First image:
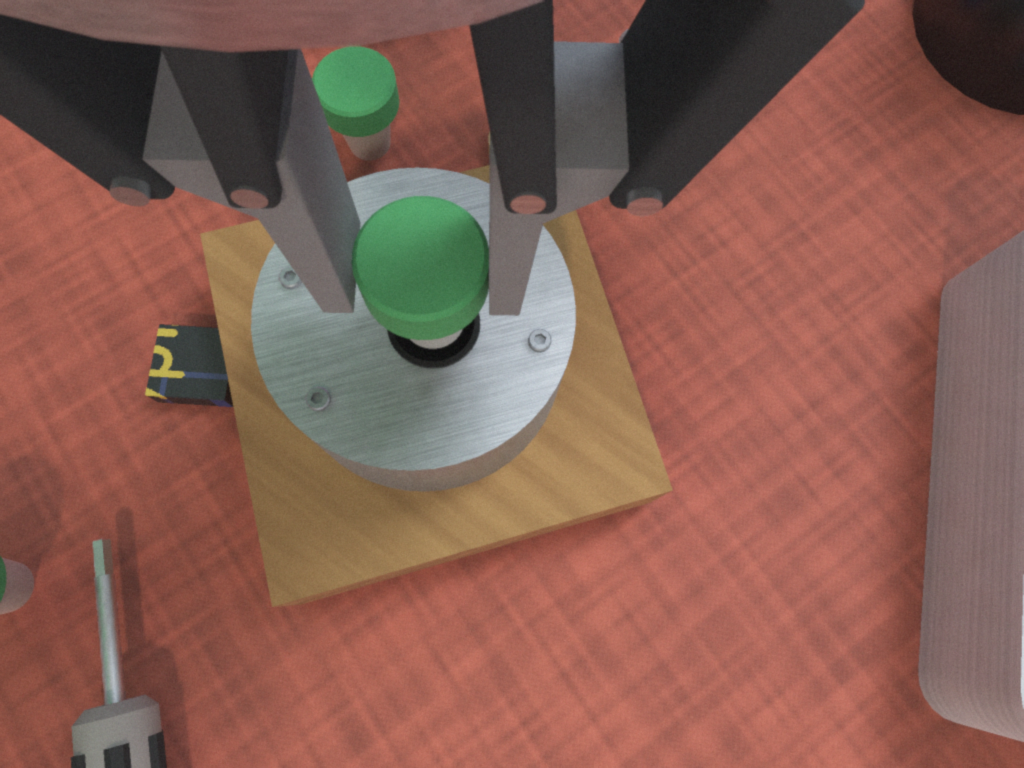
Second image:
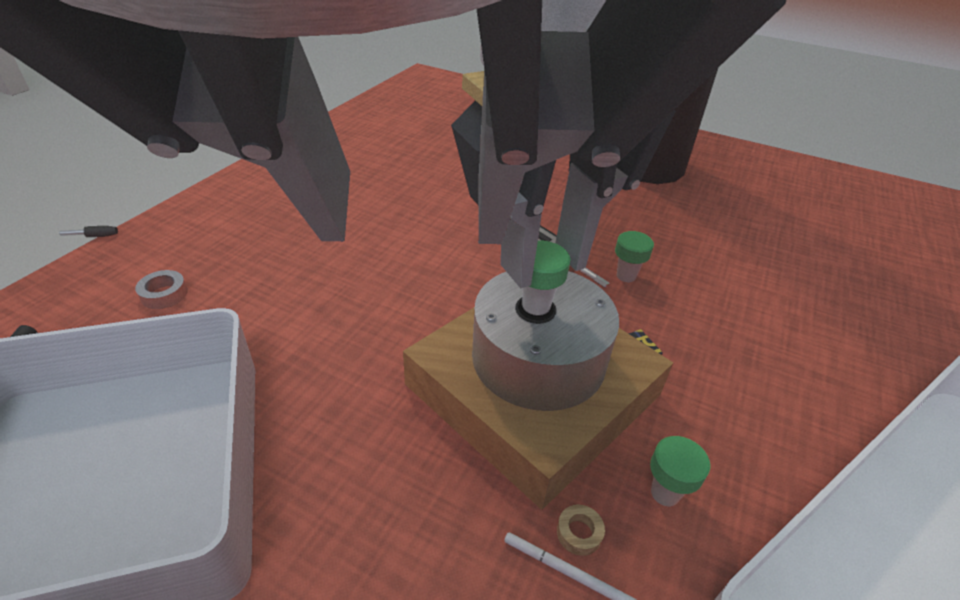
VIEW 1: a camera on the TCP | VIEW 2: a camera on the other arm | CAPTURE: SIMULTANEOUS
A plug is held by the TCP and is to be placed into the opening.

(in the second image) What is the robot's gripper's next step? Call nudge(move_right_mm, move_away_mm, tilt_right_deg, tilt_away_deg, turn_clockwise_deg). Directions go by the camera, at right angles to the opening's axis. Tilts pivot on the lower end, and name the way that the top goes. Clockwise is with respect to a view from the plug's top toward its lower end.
nudge(0.0, 0.2, 0, 0, 0)
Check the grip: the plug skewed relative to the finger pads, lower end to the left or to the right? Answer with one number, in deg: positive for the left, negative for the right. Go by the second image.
0
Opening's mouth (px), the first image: [433, 322]
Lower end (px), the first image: [433, 318]
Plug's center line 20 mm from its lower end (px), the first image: [426, 282]
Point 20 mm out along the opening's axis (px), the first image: [426, 287]
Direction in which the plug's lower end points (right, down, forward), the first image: [-0.03, 0.27, 0.96]
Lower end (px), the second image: [536, 305]
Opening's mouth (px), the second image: [535, 308]
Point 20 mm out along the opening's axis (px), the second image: [540, 278]
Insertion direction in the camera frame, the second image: [-0.05, 0.75, 0.66]
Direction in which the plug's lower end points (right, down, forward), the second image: [-0.05, 0.75, 0.66]
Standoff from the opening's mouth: 2 mm
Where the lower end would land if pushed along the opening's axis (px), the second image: [535, 308]
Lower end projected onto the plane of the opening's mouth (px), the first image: [433, 321]
